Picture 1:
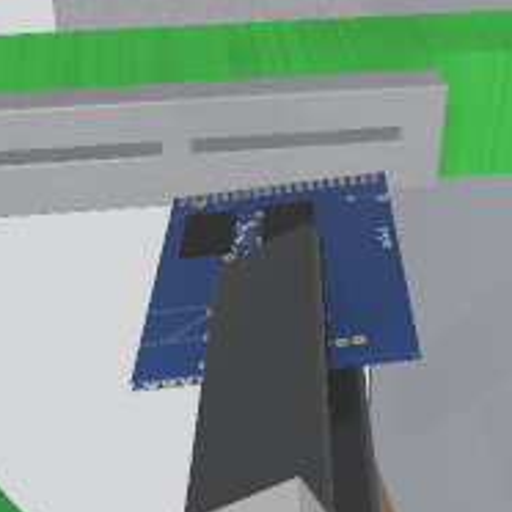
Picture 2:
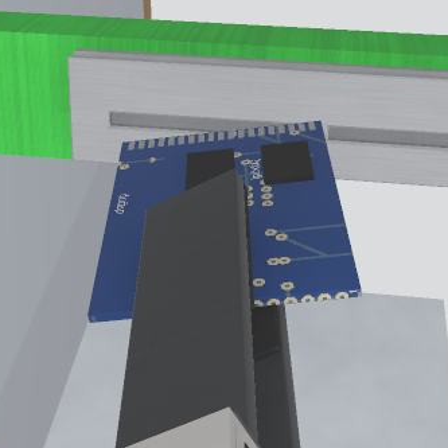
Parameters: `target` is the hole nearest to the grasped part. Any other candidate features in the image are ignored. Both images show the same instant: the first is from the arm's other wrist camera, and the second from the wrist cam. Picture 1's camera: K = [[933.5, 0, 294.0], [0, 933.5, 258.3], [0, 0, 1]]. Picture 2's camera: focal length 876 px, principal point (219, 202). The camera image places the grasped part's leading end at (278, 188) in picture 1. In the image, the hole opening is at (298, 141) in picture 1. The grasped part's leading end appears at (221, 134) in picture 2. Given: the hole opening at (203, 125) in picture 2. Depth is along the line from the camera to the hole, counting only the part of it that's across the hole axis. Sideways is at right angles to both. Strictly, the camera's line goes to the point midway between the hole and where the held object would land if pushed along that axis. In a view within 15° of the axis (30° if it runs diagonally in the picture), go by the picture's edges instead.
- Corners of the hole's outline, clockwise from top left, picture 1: (193, 141), (401, 128), (400, 141), (193, 154)
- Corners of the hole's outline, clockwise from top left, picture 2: (109, 113), (300, 125), (299, 139), (109, 126)
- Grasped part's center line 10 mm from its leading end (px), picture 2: (221, 157)
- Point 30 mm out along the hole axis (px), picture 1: (322, 229)
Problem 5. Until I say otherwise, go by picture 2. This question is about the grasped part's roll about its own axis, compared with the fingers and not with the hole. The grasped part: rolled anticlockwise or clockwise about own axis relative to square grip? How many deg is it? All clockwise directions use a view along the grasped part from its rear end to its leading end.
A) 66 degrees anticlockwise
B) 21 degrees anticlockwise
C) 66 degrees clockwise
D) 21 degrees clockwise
D
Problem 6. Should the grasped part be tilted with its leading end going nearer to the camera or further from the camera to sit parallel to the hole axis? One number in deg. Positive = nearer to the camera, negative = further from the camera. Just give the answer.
-4
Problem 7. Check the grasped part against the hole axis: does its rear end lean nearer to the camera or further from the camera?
Further
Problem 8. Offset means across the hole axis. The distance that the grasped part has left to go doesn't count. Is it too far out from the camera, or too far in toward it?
Too far in toward the camera, 4 mm.
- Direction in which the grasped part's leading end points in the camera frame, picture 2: [0.00, -0.51, 0.86]
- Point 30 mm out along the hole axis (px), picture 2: (180, 178)
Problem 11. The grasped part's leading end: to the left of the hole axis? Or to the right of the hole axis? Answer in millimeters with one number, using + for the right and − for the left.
4
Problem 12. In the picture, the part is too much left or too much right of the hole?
Too much right
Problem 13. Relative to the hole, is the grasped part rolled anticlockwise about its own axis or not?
Yes
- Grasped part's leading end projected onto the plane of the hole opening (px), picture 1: (271, 155)
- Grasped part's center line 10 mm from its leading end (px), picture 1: (278, 213)
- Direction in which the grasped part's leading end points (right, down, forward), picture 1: [0.00, -0.51, 0.86]
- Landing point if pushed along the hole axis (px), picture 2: (228, 115)
